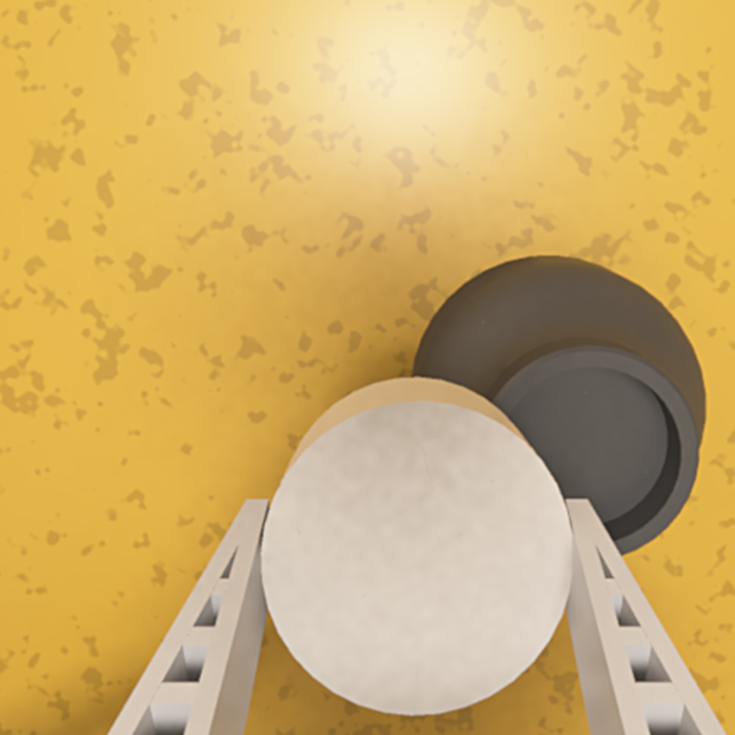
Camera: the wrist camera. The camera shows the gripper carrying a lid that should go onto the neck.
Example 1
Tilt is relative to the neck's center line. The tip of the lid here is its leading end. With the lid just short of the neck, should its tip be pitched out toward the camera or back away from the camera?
Out toward the camera
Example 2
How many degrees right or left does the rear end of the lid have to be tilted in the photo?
3° left.
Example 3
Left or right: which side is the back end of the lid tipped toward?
Right
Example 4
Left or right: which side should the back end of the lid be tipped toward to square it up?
Left
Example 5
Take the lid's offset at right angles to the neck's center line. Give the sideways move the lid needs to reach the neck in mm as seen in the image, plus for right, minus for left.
+40.1 mm
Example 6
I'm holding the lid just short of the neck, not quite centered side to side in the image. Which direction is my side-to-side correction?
Rightward.
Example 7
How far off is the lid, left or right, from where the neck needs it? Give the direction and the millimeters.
40.1 mm left
